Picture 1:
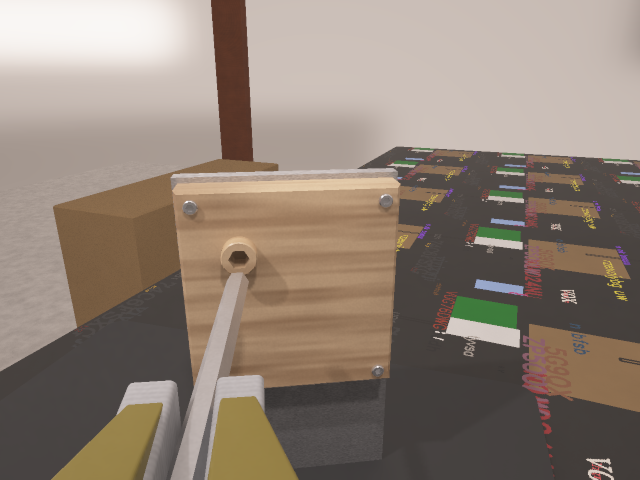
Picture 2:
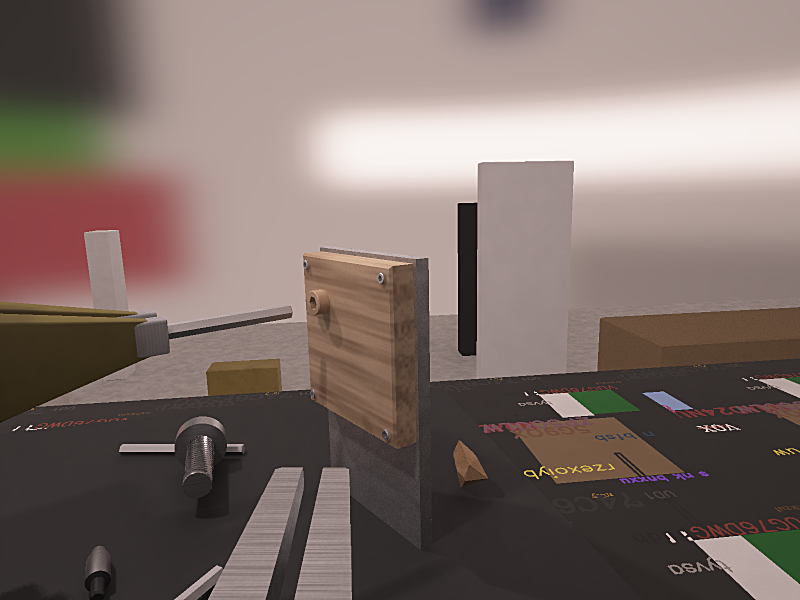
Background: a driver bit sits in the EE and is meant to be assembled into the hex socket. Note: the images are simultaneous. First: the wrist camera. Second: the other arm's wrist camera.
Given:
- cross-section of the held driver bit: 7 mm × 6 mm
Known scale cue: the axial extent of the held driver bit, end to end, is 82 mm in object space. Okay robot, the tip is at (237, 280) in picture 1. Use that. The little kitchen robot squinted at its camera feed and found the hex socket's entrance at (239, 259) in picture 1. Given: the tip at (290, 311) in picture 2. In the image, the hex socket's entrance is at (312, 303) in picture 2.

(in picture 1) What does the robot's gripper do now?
Tilt the driver bit's rear end 4° right and 2° closer to the camera, pivoting on its tip. Move the driver bit 0.22 cm closer to the camera. Then slide it straight in.
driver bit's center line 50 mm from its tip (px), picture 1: (211, 384)
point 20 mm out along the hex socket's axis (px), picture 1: (236, 284)
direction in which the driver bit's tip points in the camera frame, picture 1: [-0.05, -0.37, 0.93]
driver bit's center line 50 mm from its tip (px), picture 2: (181, 329)
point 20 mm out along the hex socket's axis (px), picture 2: (275, 308)
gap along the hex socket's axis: 1.23 cm
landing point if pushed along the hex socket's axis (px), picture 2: (313, 307)
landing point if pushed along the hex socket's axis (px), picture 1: (239, 265)
